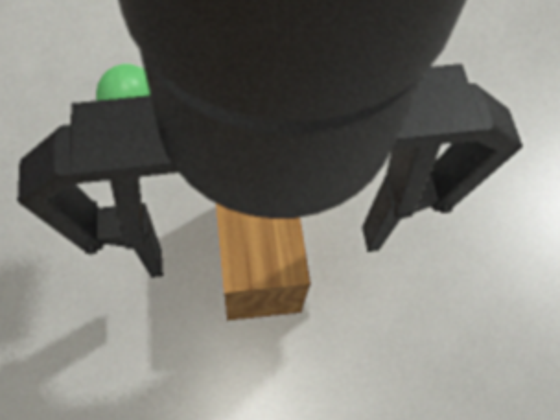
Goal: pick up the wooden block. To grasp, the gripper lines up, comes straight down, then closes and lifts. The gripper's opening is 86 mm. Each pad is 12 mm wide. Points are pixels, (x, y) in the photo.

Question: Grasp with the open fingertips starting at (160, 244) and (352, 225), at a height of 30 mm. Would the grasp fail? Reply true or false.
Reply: false
